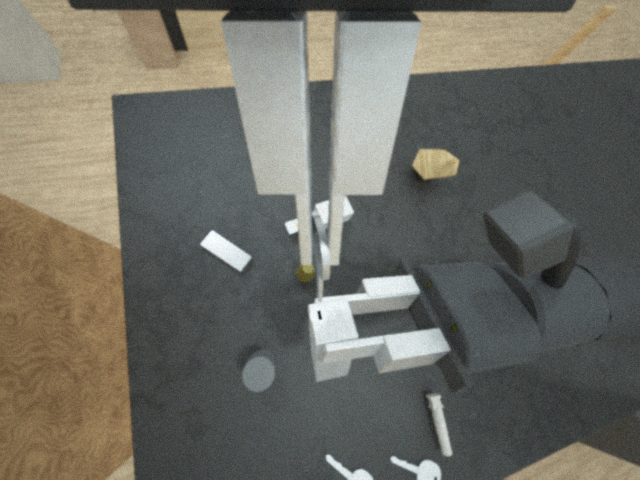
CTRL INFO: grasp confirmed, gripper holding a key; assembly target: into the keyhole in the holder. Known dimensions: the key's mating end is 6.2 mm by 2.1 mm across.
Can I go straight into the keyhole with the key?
Yes. It's lined up and straight, so push it straight in.
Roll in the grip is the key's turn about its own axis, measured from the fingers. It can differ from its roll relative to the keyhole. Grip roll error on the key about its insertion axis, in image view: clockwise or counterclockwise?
counterclockwise
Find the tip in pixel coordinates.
[319, 300]
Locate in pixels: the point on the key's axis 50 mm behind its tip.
[320, 243]
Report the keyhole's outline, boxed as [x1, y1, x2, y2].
[316, 310, 322, 320]
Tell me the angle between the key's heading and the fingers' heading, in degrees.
0°
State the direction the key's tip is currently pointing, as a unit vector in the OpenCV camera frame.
[-0.01, 0.67, 0.74]
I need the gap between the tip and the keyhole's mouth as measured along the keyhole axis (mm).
19 mm
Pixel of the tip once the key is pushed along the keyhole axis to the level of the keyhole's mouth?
[319, 314]
